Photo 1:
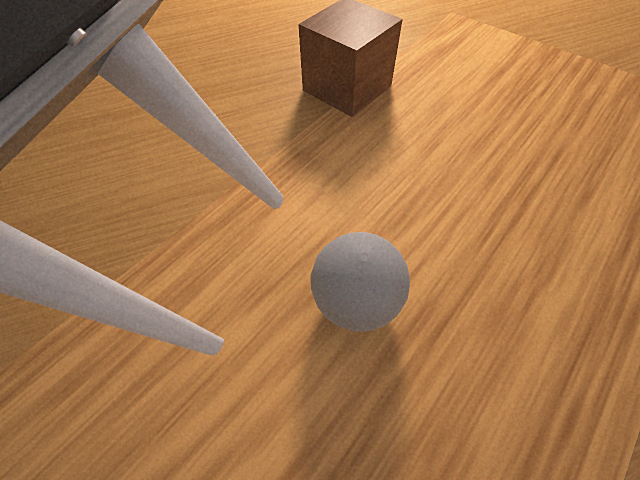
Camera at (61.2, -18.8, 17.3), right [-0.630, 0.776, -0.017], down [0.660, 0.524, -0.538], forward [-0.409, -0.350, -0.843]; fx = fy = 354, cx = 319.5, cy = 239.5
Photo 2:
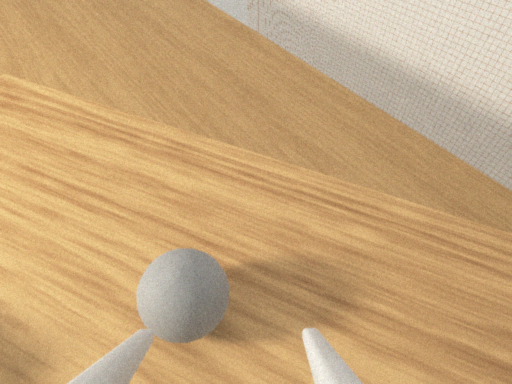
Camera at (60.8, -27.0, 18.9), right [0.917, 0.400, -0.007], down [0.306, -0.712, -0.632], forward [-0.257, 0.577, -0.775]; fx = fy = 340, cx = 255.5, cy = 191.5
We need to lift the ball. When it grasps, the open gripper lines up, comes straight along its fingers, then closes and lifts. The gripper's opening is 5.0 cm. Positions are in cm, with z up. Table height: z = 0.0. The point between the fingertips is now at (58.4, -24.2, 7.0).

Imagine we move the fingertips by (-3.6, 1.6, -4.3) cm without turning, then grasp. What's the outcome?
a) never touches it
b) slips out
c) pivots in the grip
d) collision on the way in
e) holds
e

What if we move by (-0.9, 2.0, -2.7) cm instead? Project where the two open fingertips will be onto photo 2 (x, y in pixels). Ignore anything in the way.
(177, 301) and (291, 300)

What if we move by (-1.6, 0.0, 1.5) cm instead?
(100, 300) and (259, 299)

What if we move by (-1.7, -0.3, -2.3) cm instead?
(128, 342) and (253, 341)

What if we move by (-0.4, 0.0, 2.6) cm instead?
(119, 301) and (298, 300)

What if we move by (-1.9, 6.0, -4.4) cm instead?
(205, 242) and (296, 241)

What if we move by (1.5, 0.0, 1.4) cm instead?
(186, 342) and (357, 341)
